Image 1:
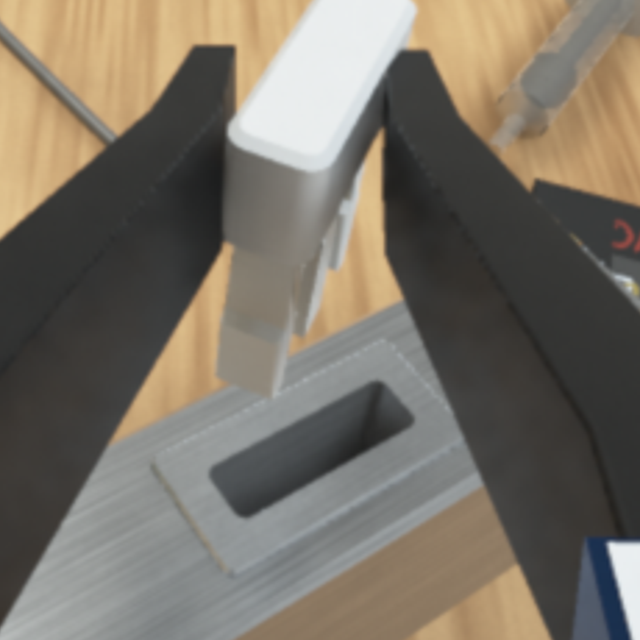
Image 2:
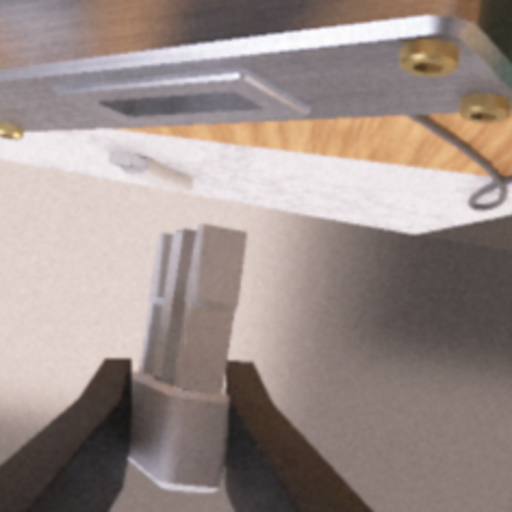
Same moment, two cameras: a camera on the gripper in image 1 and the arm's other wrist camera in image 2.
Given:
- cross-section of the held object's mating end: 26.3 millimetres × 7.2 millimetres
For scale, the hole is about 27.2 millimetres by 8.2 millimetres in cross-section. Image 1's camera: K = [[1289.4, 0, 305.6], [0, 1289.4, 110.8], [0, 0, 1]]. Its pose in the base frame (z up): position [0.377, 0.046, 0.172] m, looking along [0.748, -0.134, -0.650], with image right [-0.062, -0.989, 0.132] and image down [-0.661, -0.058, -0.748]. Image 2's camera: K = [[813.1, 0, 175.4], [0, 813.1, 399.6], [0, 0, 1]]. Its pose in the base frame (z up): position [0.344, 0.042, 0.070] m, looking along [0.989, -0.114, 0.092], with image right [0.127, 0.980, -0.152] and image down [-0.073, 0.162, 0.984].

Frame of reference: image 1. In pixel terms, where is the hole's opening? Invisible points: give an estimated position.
(314, 445)

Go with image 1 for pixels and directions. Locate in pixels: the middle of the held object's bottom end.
(282, 314)

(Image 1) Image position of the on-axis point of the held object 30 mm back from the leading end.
(317, 123)

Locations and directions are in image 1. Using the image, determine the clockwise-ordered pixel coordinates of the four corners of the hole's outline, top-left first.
(203, 470), (379, 376), (419, 422), (241, 523)

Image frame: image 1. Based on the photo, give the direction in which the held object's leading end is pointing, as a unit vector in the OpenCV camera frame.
[-0.13, 0.75, 0.65]

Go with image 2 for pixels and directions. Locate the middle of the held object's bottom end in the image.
(200, 232)

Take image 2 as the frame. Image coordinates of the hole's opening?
(176, 105)

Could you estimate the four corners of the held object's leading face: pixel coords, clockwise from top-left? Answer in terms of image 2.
(158, 233), (202, 223), (248, 232), (198, 240)

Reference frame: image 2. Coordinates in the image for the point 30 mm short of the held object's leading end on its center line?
(171, 417)

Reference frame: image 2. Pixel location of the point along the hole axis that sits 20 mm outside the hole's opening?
(156, 238)

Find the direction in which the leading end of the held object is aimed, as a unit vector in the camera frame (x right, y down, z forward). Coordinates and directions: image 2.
[0.15, -0.98, -0.09]

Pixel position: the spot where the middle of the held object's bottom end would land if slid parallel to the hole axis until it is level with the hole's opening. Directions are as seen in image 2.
(217, 120)

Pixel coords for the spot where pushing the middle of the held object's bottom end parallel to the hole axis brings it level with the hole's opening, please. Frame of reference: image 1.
(265, 404)

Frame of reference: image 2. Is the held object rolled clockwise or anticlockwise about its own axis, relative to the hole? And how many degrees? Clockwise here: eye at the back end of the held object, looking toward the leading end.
Anticlockwise, 33.3°

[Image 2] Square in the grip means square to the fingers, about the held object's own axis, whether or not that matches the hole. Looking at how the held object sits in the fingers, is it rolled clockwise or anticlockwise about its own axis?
Clockwise

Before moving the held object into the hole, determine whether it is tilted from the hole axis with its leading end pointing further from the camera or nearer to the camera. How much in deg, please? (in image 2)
0.0°

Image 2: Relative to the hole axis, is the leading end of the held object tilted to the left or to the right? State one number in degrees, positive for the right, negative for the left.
0.0

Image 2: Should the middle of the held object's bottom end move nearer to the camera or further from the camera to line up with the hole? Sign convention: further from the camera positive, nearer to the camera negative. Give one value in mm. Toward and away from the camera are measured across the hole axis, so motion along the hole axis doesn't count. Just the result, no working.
-5

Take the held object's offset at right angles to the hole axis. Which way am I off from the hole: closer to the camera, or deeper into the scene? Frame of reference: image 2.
Deeper into the scene.
